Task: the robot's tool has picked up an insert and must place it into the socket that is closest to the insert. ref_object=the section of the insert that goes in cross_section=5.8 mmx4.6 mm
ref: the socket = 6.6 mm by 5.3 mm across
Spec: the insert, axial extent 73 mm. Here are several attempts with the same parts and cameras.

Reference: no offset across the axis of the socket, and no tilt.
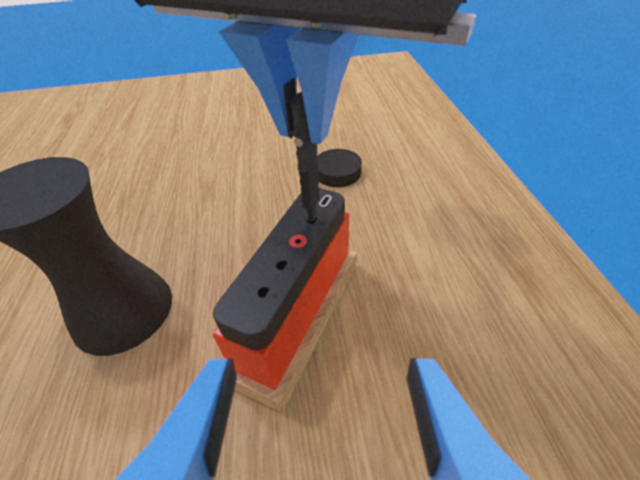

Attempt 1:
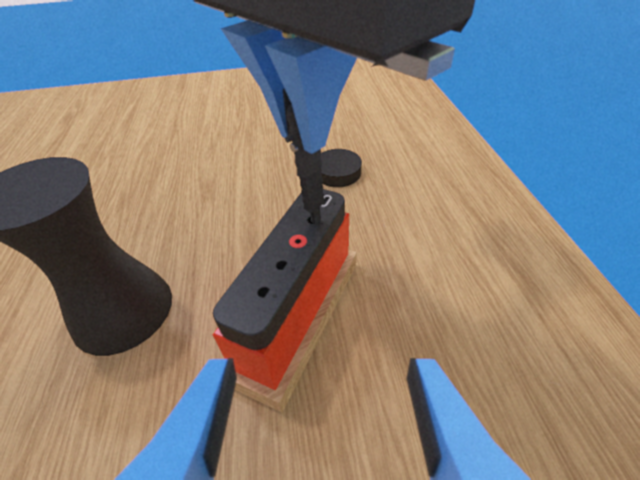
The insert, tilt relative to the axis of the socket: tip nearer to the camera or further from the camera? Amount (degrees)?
3° further
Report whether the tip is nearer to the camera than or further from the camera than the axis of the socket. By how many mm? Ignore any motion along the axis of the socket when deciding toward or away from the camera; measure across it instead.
1.2 mm nearer
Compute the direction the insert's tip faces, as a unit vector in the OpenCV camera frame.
[0.08, 0.64, 0.76]

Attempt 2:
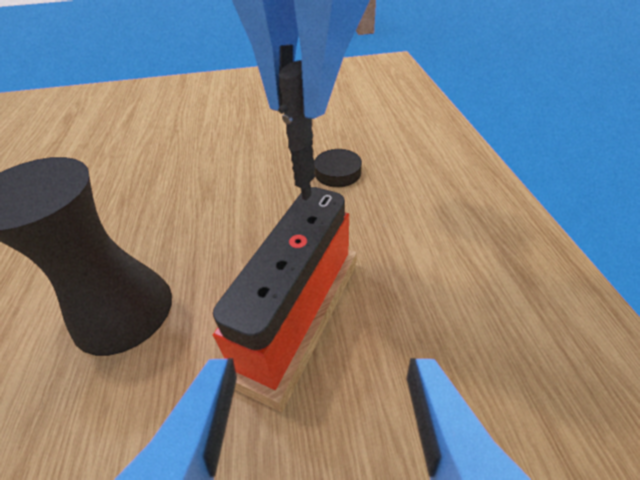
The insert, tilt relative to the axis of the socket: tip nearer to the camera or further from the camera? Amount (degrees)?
8° further
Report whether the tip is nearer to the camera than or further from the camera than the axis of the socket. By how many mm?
0.0 mm
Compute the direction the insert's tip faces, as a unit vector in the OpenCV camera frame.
[0.04, 0.58, 0.81]
